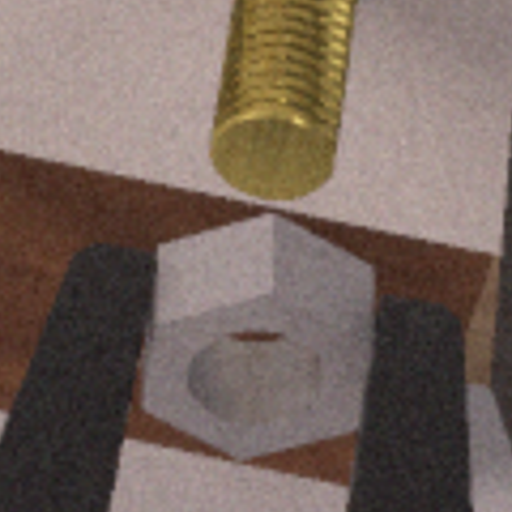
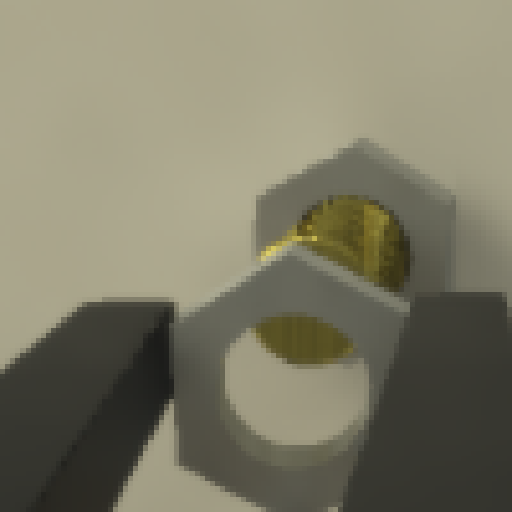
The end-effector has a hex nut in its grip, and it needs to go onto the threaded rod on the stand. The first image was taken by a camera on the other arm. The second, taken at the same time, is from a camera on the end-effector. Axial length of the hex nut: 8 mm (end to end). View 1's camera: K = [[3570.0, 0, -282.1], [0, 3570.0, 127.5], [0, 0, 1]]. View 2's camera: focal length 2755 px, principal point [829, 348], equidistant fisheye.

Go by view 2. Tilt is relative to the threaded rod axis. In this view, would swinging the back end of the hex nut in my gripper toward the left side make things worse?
No
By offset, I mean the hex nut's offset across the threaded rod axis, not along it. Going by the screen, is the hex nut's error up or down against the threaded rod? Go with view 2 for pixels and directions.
The error is down on the screen.
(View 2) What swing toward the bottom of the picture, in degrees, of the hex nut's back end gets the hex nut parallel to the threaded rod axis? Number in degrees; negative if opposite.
1
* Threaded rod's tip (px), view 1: [271, 159]
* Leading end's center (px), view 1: [257, 295]
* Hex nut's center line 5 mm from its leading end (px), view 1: [256, 344]
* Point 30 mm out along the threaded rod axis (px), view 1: [227, 452]
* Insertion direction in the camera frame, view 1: [0.21, -0.69, 0.69]
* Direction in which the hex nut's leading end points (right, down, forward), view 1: [0.11, -0.69, 0.72]
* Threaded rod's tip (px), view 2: [308, 302]
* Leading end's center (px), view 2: [297, 373]
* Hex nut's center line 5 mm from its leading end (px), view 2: [295, 384]
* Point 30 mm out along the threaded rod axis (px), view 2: [247, 371]
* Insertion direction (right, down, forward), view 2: [-0.06, -0.16, 0.99]
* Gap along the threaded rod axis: 11.3 mm
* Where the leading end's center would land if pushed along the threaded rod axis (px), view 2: [318, 347]
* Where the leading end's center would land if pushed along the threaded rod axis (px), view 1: [272, 190]
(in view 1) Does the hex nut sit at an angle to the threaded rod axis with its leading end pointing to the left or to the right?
Left
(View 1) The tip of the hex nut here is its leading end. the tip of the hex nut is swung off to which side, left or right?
left
